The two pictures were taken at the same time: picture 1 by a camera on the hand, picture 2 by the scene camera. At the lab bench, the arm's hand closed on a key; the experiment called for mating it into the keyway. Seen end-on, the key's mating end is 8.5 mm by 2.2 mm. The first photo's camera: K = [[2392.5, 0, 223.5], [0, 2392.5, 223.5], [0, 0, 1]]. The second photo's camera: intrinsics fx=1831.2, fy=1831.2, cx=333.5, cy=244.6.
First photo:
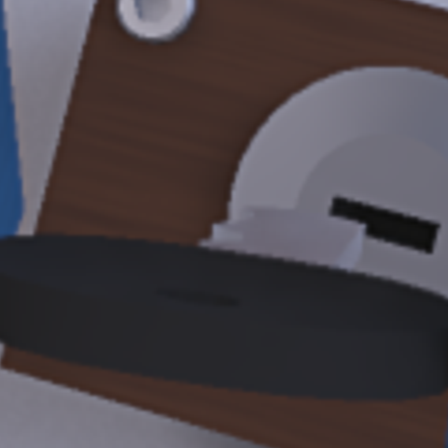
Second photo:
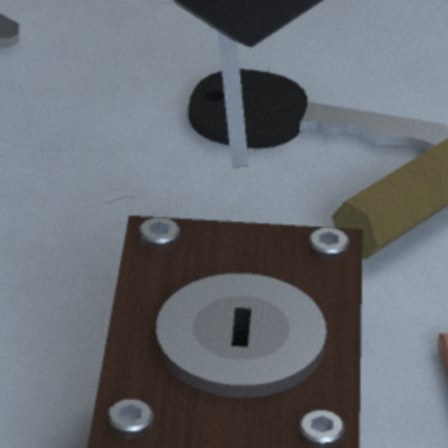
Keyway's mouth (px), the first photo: (382, 224)
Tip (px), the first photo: (303, 227)
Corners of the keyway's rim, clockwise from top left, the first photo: (334, 195), (440, 223), (432, 254), (325, 225)
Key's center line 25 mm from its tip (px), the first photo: (259, 268)
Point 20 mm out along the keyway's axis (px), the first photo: (336, 216)
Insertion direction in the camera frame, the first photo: [0.23, 0.03, 0.97]
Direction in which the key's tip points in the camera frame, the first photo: [0.13, -0.09, 0.99]
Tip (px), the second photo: (239, 161)
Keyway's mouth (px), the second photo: (241, 327)
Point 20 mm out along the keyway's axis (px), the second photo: (245, 221)
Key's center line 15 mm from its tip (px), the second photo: (231, 78)
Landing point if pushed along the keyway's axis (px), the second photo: (234, 326)
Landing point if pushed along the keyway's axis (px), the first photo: (378, 237)

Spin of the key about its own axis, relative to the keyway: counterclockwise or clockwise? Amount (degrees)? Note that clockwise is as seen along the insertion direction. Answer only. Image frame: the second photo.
Counterclockwise, 6.4°

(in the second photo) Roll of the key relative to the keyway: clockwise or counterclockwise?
Counterclockwise

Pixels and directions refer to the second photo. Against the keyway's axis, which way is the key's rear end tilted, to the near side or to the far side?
Near side

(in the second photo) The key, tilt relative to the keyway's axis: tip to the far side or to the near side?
Far side

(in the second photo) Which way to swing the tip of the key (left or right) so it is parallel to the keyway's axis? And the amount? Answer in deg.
Left, 5.6°

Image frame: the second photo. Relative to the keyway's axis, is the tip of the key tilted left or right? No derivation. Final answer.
Right

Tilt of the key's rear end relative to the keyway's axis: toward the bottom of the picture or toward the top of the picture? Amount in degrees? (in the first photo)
Down, 7.0°

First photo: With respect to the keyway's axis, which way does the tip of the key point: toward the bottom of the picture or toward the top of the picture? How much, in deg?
Up, 7.0°

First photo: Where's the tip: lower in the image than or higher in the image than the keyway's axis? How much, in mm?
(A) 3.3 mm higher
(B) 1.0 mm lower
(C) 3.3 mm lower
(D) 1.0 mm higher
B

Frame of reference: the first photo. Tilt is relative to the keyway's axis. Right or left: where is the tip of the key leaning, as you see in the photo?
left
